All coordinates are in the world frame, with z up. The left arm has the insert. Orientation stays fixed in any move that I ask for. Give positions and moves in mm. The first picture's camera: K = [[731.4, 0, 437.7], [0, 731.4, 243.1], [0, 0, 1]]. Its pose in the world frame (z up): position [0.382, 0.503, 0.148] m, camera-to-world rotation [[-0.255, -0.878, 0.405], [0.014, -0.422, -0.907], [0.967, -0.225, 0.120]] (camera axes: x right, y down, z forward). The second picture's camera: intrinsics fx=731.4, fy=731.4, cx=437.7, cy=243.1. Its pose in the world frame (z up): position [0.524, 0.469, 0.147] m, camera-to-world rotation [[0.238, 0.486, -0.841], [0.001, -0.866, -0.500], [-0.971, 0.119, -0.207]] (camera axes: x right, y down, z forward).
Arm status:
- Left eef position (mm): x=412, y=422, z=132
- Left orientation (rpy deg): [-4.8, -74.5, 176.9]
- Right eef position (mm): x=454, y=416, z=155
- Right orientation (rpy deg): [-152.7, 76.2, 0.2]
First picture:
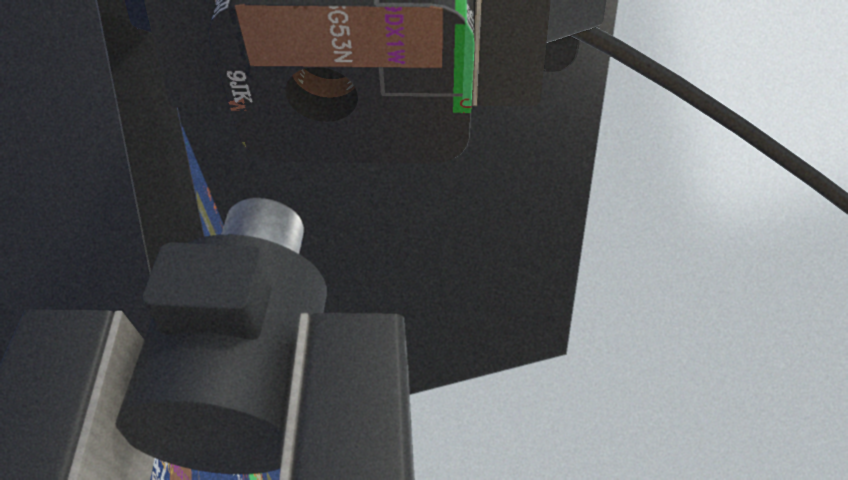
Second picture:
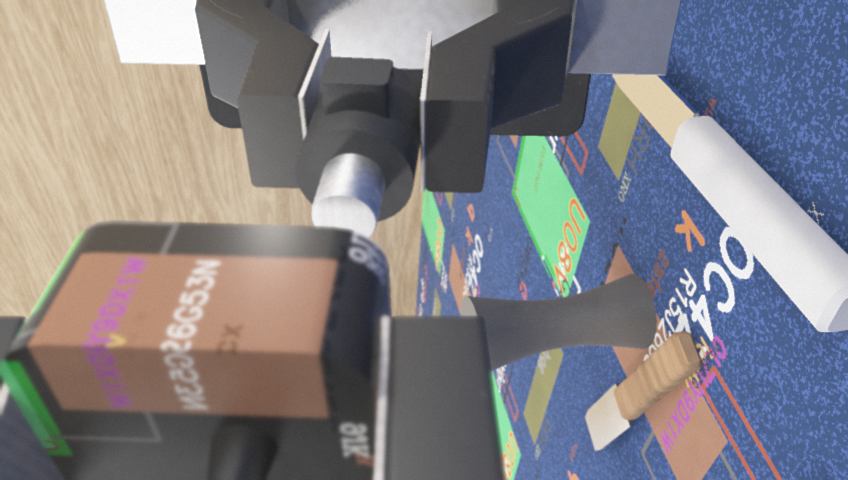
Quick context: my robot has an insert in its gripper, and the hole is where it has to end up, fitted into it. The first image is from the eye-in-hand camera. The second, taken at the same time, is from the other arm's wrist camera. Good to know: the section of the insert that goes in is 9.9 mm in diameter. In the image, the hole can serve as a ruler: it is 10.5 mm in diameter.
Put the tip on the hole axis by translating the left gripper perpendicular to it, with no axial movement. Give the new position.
x=411, y=424, z=137
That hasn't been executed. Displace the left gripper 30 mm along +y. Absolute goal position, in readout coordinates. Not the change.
x=412, y=452, z=132
